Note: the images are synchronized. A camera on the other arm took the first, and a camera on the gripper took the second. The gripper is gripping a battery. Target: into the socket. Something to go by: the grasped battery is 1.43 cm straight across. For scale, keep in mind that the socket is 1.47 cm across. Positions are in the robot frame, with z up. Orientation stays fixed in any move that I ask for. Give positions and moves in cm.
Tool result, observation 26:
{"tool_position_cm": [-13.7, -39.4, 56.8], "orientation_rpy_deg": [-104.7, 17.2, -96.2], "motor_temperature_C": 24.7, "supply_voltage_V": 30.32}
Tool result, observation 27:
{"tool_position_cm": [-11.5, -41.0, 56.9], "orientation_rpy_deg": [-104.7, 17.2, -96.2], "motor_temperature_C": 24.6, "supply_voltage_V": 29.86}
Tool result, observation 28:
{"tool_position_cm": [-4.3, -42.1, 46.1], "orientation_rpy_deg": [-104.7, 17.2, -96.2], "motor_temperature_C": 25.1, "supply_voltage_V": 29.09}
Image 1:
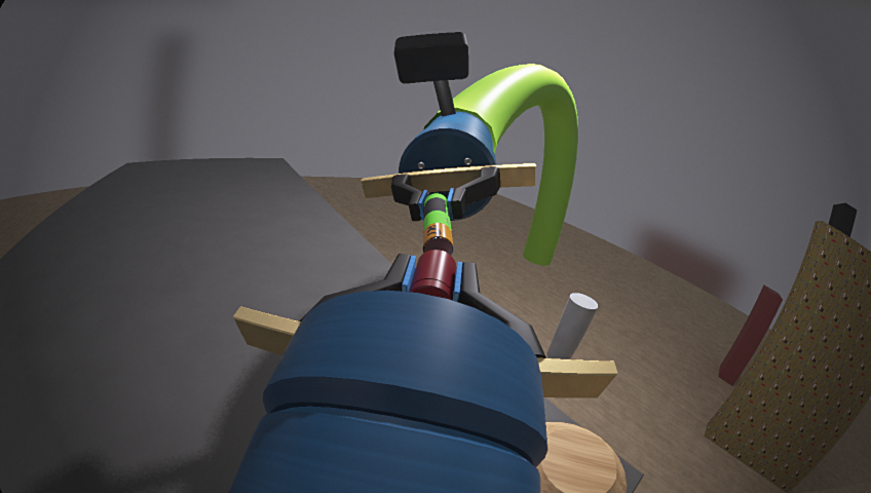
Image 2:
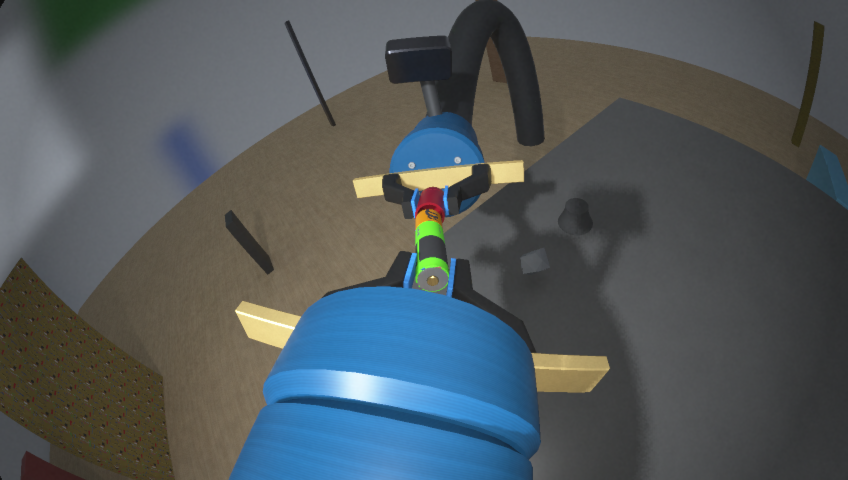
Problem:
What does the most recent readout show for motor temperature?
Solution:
25.1 C
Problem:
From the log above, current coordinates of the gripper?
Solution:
[-4.3, -42.1, 46.1]
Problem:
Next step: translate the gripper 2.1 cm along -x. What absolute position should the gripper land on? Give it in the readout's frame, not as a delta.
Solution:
[-6.4, -42.1, 46.1]
